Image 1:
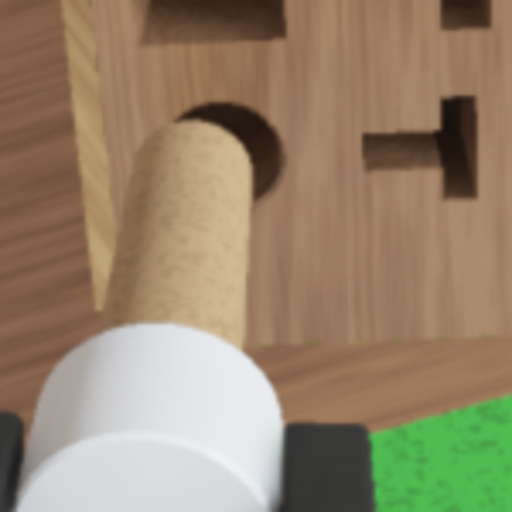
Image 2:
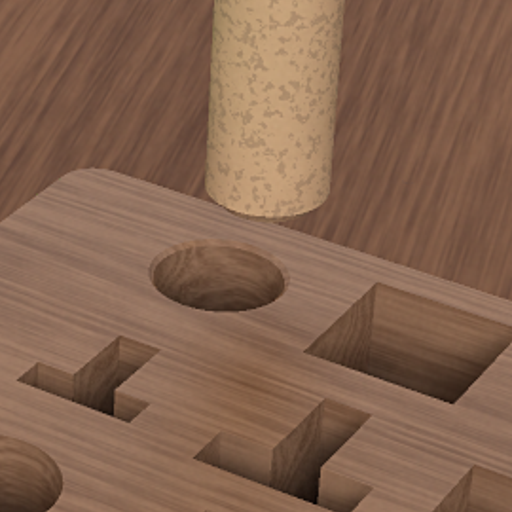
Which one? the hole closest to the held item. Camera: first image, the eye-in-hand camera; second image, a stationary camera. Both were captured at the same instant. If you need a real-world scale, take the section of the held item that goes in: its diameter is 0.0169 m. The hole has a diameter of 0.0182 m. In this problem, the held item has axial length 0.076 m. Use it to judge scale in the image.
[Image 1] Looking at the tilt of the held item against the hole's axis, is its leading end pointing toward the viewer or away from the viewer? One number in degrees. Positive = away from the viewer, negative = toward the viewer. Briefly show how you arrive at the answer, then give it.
If it were straight, the held item would be seen about 27° from end-on
It's seen about 28° from end-on
Its back end leans 28 - 27 = 1° away from the viewer, so its leading end points toward the viewer
So: -1

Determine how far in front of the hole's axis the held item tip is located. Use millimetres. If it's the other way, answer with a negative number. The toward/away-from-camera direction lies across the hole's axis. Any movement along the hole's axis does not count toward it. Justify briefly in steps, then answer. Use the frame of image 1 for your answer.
Image 1: leading end at (192, 168), hole at (221, 159)
Image 2: leading end at (266, 199), hole at (219, 274)
Let g be the gap along the axis, d the offset away from image 1's camera, and s the offset to the right in image 1
s ≈ -4.0 mm
In image 1 it looks 1.6 mm out along the axis: 0.45 g + 0.89 d + 0.02 s = 1.6
In image 2 it looks 10.6 mm out along the axis: 0.86 g + 0.31 d - 0.41 s = 10.6
Solving: g = 11.9 mm, d = -4.1 mm
So: 4.1

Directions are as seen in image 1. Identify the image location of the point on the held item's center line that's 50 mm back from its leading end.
(164, 382)

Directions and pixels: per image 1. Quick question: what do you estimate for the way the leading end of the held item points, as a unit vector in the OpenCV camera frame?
[0.03, -0.35, 0.94]

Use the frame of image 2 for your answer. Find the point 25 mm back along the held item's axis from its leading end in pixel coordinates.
(277, 30)

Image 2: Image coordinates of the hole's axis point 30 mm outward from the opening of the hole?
(233, 79)

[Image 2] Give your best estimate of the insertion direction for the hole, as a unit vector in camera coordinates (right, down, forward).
[-0.02, 0.83, 0.56]

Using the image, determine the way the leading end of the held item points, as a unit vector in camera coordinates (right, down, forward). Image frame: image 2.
[-0.01, 0.84, 0.55]

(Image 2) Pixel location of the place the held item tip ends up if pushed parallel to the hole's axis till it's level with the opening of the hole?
(260, 274)

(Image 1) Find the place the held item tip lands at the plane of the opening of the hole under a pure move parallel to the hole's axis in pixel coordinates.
(197, 132)
